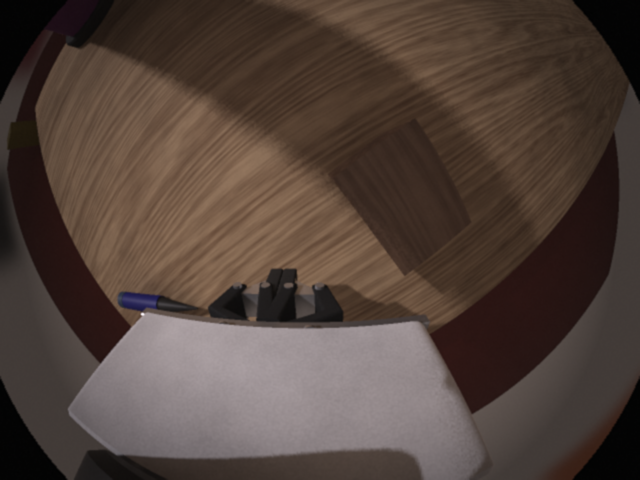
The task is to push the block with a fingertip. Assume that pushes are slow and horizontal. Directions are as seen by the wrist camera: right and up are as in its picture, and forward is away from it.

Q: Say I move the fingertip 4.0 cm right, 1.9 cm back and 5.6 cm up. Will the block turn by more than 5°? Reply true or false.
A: true
